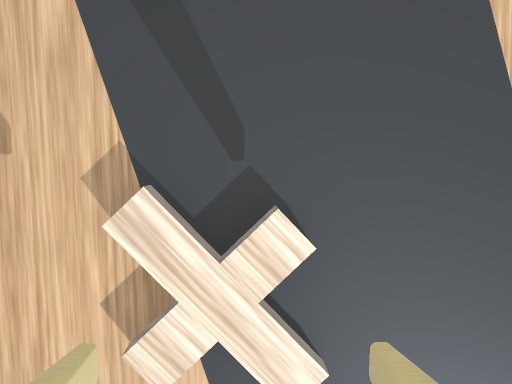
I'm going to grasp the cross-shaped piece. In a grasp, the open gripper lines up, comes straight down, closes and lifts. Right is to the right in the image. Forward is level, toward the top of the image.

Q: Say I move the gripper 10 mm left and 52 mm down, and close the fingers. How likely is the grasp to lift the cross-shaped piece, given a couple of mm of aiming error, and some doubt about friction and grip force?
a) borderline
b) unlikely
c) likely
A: c

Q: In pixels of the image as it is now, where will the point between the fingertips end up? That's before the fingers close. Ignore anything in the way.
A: [217, 310]

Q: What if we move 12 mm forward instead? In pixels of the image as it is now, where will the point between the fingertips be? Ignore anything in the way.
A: [236, 331]
